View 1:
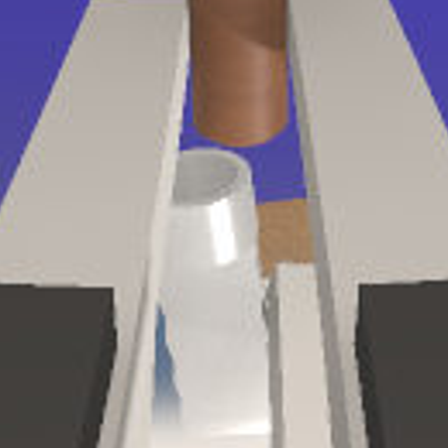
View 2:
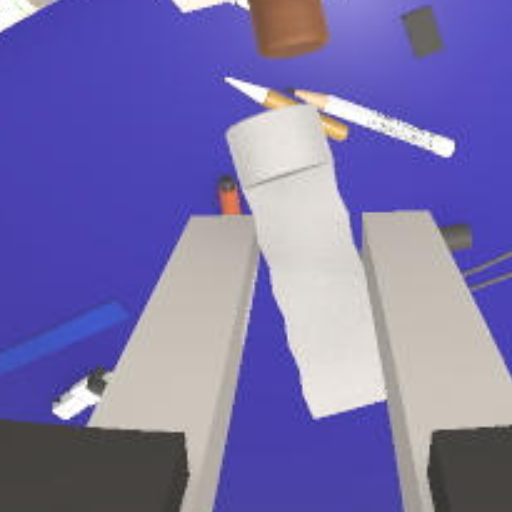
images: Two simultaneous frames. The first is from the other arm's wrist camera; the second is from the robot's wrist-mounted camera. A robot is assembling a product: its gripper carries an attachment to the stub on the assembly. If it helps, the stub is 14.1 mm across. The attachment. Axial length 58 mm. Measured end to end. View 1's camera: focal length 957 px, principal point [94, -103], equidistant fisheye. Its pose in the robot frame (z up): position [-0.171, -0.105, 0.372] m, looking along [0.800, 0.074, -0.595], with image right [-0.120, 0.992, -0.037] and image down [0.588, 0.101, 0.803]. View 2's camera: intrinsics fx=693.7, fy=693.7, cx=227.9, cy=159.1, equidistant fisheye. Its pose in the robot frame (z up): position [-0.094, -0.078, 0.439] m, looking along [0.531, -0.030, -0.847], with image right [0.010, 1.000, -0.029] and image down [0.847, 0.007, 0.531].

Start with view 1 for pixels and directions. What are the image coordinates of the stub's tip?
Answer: [240, 125]
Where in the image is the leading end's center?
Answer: [192, 176]
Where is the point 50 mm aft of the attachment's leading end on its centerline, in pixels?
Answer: [228, 396]
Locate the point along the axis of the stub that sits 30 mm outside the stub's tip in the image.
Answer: [240, 274]
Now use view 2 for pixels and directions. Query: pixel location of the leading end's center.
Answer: [270, 119]
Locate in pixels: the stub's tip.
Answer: [295, 50]
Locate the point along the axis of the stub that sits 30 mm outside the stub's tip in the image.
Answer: [326, 205]
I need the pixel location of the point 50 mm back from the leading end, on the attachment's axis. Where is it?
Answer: [345, 366]
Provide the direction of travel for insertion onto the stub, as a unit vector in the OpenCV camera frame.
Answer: [-0.19, -0.98, 0.07]
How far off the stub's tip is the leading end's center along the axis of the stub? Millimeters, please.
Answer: 11.7 mm
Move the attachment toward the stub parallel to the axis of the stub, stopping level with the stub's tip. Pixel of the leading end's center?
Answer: [259, 62]
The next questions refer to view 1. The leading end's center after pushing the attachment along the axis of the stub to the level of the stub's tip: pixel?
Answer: [190, 115]
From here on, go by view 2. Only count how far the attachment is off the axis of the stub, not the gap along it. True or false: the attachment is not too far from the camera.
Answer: False
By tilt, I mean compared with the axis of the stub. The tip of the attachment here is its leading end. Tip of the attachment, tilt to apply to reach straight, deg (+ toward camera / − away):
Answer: 5°
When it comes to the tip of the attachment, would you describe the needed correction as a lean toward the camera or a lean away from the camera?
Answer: Toward
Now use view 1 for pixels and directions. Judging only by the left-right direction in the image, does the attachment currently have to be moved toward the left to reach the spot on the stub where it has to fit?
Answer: No
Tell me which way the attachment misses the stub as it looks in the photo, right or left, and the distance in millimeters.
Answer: Left, 7.5 millimeters
